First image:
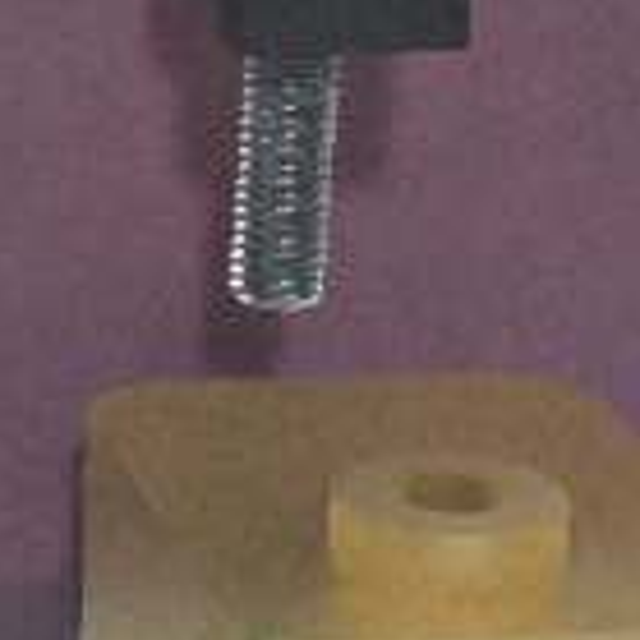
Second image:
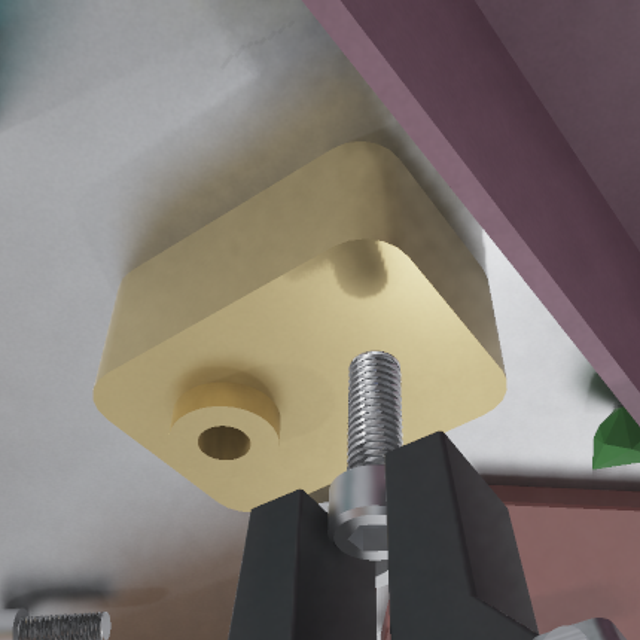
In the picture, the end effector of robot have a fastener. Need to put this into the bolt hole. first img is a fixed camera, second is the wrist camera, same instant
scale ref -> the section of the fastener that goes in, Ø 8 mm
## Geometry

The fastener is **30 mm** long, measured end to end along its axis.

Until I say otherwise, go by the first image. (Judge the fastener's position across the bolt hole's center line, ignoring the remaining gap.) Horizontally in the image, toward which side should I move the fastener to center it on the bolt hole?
The right.
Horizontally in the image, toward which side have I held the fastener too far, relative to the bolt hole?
The left.
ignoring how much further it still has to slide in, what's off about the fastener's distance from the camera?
it's too far
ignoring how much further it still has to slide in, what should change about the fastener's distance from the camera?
make it closer
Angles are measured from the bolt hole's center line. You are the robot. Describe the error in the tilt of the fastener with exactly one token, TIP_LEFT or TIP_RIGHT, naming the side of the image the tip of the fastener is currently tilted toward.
TIP_LEFT
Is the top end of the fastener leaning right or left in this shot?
Right.
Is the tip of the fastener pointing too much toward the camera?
No
